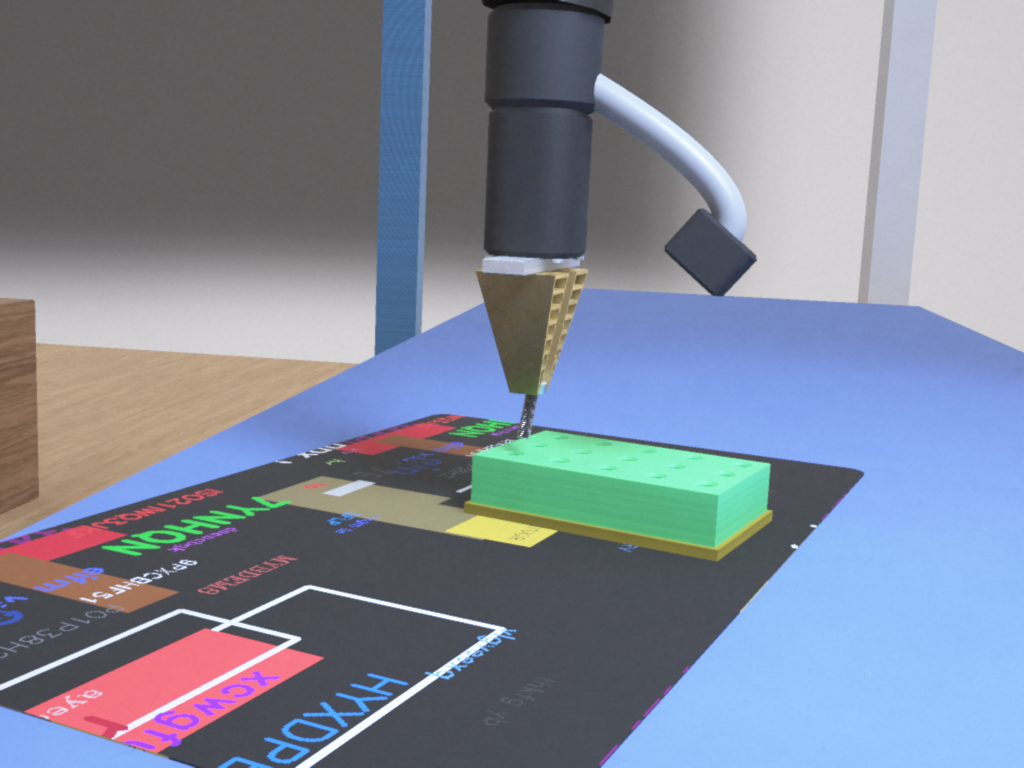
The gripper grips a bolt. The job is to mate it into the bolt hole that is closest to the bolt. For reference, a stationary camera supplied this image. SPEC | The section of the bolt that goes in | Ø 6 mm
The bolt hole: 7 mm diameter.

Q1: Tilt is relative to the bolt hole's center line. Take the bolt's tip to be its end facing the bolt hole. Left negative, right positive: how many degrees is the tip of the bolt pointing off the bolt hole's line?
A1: -8°

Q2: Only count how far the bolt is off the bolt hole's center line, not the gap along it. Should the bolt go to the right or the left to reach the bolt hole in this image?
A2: The left
